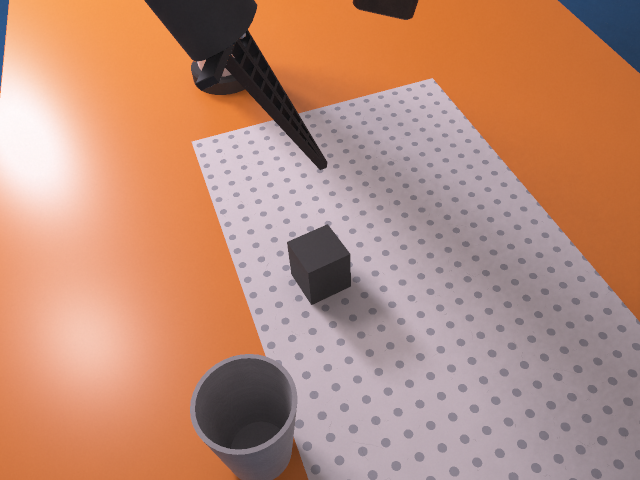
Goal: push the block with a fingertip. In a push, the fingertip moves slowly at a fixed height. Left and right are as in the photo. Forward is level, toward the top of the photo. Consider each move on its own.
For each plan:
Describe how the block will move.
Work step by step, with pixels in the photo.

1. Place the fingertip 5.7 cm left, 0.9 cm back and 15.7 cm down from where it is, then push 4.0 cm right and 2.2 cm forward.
Center of mass: [319, 264]
Path: [271, 296] to [313, 277]
Looking along the push, its line passes 0.1 cm left of the center of mass.
That leaves almost no lever to turn it.
Answer: It slides along with almost no turn.

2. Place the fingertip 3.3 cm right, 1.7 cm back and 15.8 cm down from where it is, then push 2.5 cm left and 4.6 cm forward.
Center of mass: [319, 264]
Path: [365, 302] to [338, 264]
Looking along the push, its line passes 2.2 cm right of the center of mass.
Pushing on the right turns it counterclockwise.
Answer: It slides, and turns counterclockwise by about 55° (seen from above).

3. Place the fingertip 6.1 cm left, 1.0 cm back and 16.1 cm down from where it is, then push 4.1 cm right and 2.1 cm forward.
Center of mass: [319, 264]
Path: [267, 300] to [310, 282]
The line of the push goes through the center of mass.
That leaves almost no lever to turn it.
Answer: It slides along with almost no turn.

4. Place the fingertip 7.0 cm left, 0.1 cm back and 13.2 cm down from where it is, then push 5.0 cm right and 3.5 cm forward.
Center of mass: [319, 264]
Path: [255, 274] to [309, 244]
Looking along the push, its line passes 2.0 cm left of the center of mass.
Pushing on the left turns it clockwise.
Answer: It slides, and turns clockwise by about 35° (seen from above).

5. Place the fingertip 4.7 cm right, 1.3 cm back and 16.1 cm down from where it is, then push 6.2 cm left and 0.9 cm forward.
Center of mass: [319, 264]
Path: [381, 300] to [315, 294]
Looking along the push, its line passes 2.1 cm left of the center of mass.
Pushing on the left turns it clockwise.
Answer: It slides, and turns clockwise by about 30° (seen from above).
